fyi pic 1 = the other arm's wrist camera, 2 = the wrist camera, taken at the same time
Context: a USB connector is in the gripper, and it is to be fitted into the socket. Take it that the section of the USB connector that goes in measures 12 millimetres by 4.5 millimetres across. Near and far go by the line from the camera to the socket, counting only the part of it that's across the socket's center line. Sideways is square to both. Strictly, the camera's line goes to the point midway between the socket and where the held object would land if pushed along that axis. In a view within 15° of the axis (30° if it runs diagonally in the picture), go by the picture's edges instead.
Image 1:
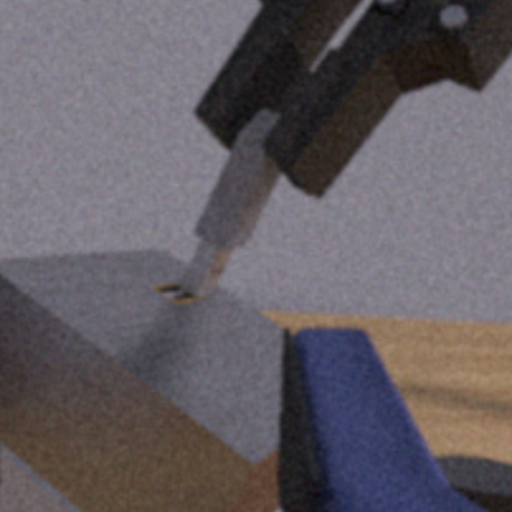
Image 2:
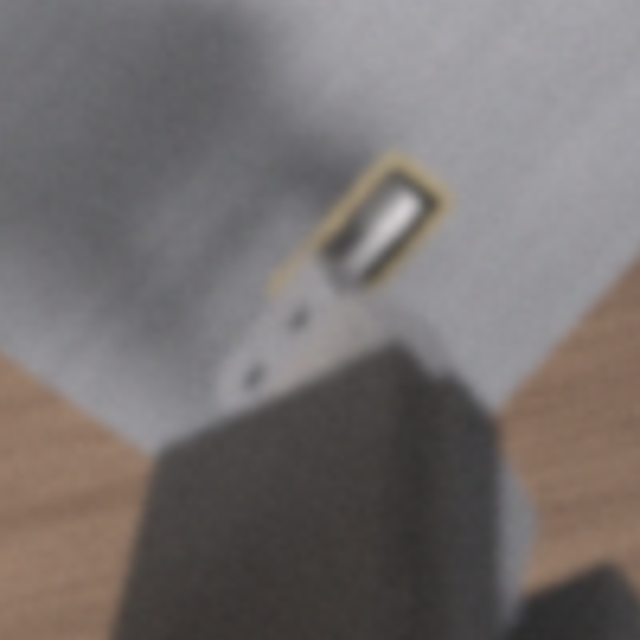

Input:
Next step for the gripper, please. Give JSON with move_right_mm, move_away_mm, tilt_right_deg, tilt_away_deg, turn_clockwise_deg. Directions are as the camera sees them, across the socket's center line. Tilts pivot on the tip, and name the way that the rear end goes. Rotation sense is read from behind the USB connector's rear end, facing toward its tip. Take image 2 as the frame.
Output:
{"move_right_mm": 6.9, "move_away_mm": -3.2, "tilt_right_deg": -1, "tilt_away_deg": -2, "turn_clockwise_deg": 5}
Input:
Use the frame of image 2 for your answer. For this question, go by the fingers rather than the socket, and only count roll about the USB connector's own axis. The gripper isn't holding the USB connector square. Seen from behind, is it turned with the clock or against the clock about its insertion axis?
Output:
It's turned against the clock.
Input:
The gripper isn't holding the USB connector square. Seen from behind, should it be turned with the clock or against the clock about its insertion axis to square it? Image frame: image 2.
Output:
It should be turned with the clock.
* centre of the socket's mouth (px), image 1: (179, 292)
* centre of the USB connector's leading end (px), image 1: (196, 289)
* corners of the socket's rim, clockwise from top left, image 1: (156, 288), (182, 284), (200, 296), (175, 301)
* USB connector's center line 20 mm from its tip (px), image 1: (236, 206)
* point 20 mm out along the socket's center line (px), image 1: (223, 208)
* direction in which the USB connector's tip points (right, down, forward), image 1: [-0.43, 0.90, 0.09]
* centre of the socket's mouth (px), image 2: (361, 247)
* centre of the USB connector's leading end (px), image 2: (287, 326)
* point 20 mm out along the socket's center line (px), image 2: (424, 374)
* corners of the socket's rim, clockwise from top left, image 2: (394, 162), (445, 201), (329, 330), (277, 292)
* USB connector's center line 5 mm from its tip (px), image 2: (301, 359)
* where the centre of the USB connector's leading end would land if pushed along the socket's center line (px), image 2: (286, 324)
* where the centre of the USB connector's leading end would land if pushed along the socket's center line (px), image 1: (195, 290)
